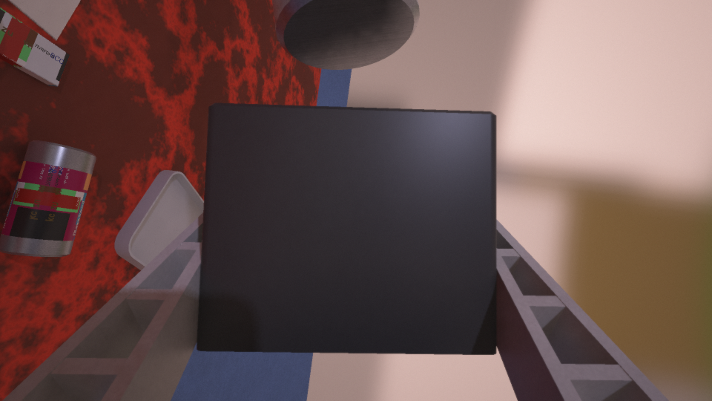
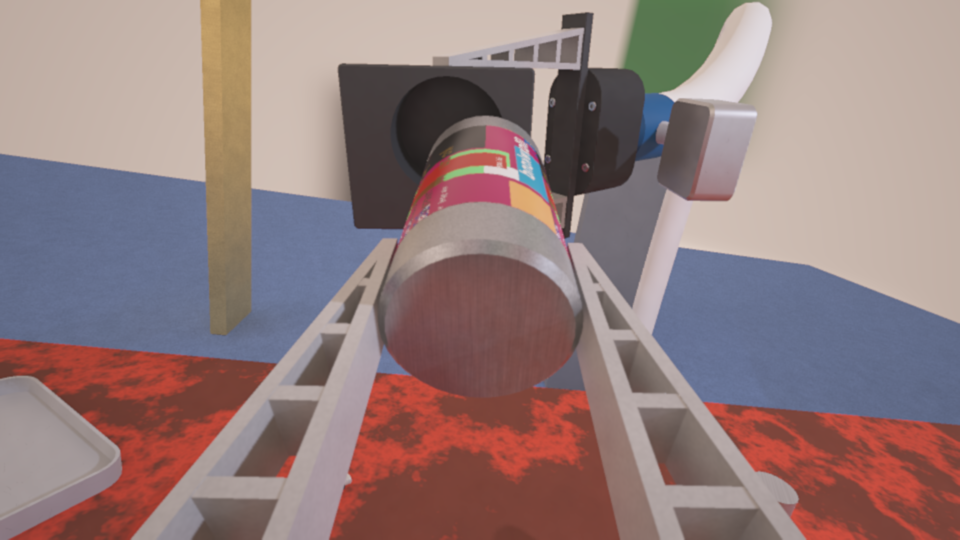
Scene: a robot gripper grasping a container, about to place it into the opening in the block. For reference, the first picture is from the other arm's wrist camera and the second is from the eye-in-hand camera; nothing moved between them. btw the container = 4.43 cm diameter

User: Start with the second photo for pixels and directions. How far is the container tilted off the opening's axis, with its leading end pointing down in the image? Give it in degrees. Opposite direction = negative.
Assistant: -9

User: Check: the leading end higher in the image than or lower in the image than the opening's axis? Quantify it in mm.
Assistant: 9.1 mm lower

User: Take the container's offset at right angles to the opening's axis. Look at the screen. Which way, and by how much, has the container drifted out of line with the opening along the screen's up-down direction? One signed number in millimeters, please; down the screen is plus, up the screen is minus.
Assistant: +9.1 mm

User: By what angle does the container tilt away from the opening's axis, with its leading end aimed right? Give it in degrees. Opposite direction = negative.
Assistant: 3
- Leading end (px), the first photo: (349, 37)
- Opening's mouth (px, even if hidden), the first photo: (372, 141)
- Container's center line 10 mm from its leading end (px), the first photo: (345, 7)
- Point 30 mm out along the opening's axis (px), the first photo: (374, 58)
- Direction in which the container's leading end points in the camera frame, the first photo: [0.14, 0.99, -0.10]
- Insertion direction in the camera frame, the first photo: [-0.02, 1.00, -0.06]
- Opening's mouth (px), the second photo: (448, 138)
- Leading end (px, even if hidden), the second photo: (485, 173)
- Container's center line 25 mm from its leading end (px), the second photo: (484, 201)
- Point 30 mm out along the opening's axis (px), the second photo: (445, 149)
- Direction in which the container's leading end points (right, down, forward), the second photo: [0.01, -0.55, 0.83]
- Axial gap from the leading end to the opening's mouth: 29.0 mm
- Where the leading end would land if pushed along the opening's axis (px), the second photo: (482, 159)
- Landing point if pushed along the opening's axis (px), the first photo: (347, 129)

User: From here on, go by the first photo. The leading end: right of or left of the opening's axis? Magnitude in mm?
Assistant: 8.4 mm left

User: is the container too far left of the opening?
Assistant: yes
